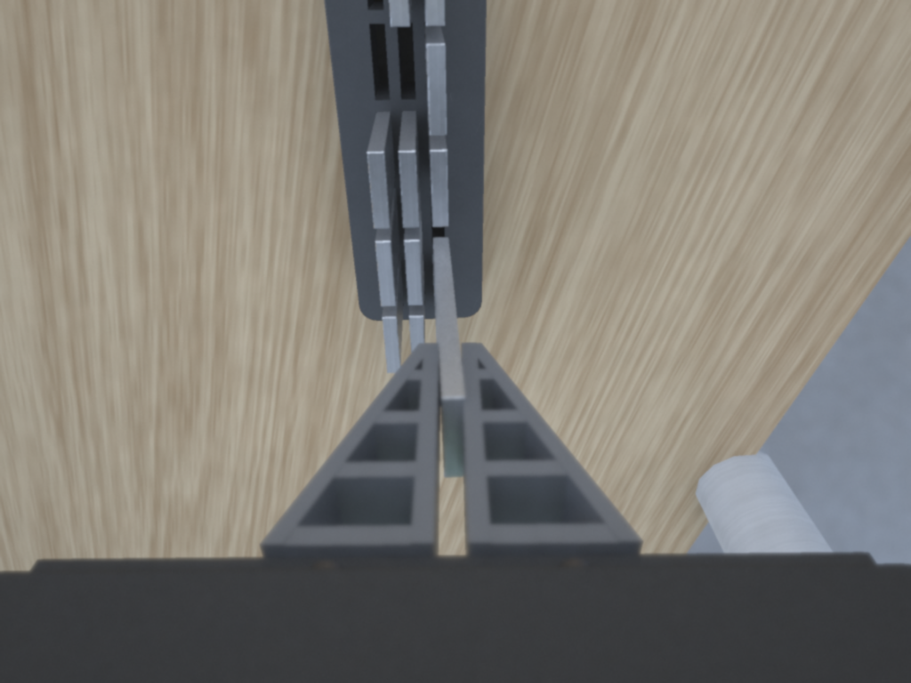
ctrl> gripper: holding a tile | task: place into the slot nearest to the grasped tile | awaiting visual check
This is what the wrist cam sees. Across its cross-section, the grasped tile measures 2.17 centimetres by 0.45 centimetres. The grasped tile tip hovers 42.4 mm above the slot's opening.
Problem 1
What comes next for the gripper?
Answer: It's lined up and straight, so push it straight in.
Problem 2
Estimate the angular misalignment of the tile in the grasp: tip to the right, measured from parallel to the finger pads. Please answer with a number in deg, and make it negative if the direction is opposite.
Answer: -2
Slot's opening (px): [437, 216]
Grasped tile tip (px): [441, 270]
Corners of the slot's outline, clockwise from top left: [430, 187], [443, 186], [445, 244], [432, 245]
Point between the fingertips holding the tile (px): [450, 374]
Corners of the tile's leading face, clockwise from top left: [433, 237], [448, 236], [449, 301], [435, 301]
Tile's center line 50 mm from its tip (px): [448, 369]
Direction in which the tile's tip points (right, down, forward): [-0.04, -0.55, 0.83]
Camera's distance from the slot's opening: 22.2 cm
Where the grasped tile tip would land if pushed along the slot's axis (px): [437, 216]
